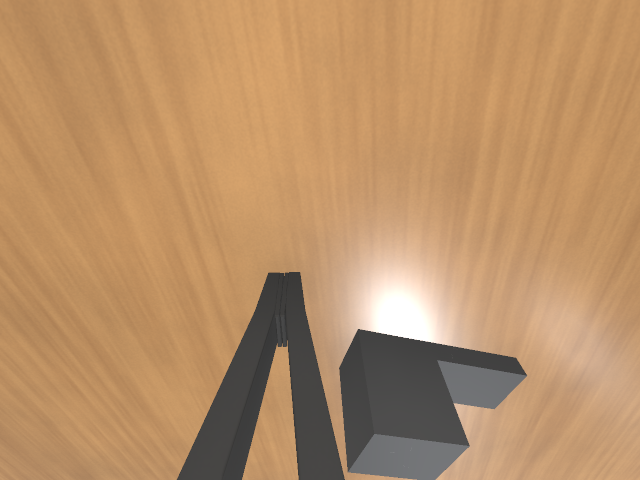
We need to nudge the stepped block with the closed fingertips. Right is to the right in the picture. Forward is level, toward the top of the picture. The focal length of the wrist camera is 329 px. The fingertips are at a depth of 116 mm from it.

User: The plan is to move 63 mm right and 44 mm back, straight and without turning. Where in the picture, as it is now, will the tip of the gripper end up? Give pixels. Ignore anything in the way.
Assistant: (438, 364)

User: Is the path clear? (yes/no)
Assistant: no

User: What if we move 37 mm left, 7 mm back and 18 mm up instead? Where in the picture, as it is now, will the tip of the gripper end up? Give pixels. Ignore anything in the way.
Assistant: (167, 344)

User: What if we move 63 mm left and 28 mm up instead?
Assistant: (52, 356)

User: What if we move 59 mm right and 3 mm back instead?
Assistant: (447, 292)

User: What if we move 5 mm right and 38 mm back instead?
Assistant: (302, 357)
